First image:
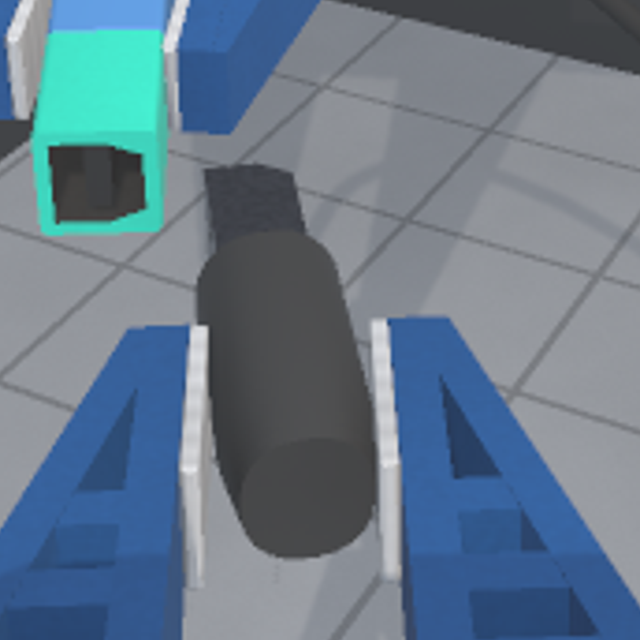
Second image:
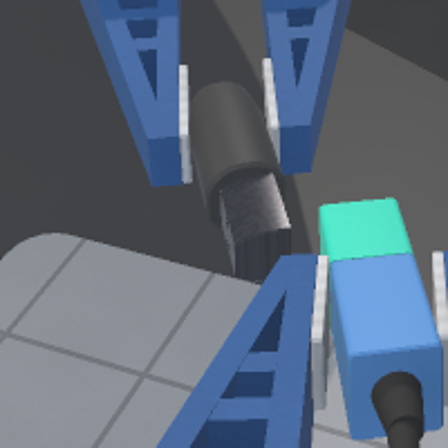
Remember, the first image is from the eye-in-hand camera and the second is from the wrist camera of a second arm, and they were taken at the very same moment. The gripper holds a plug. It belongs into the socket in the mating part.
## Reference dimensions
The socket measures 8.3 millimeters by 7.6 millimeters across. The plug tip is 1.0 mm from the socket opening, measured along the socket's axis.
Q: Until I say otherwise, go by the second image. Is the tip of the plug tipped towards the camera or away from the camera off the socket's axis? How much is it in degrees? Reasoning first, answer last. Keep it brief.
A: Tip at [263, 257]
30 mm back along its center line: [225, 126]
If it were straight, that would be at [252, 151]
The difference has a component of 30.8 px towards the camera
At about 6.05 px/mm, that's 30.8 / 6.05 = 5.1 mm
Its tail end leans asin(5.1 / 30) = 10° that way, so its tip points away from the camera
=> away, 10°
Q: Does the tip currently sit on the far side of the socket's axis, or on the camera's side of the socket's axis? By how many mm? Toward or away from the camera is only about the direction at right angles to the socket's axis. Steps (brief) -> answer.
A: The second image: tip at [263, 257], socket at [359, 239]
The first image: tip at [249, 205], socket at [97, 183]
Let g be the gap along the axis, d the offset away from the second image's camera, and s the offset to the right in the second image
s ≈ -12.4 mm
In the second image it looks 0.9 mm out along the axis: 0.52 g - 0.85 d - 0.06 s = 0.9
In the first image it looks 0.7 mm out along the axis: 0.67 g + 0.74 d + 0.02 s = 0.7
Solving: g = 1.0 mm, d = 0.4 mm
=> far side, 0.4 mm
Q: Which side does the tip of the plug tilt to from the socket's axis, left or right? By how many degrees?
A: right, 6°
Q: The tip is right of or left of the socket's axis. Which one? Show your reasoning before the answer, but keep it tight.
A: Tip at [263, 257], socket at [359, 239]
Gap along the axis ≈ 1.0 mm
Pushed straight in, it lands at [264, 262]
Its miss has a component of 97.7 px left
Scale that way ≈ 7.85 px/mm
Offset = 97.7 / 7.85 = 12.4 mm
=> left
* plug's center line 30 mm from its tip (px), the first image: [298, 451]
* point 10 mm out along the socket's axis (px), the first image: [88, 272]
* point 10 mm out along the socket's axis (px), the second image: [349, 200]
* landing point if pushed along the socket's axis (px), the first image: [249, 196]
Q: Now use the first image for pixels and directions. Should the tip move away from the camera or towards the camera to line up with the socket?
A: towards
